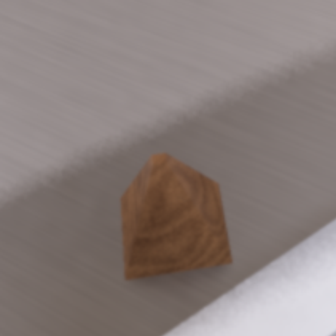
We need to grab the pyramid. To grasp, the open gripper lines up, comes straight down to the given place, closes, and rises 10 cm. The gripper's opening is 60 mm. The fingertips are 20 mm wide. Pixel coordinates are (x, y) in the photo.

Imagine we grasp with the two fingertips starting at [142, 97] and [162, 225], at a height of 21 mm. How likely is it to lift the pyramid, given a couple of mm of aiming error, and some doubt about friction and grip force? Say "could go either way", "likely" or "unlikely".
likely
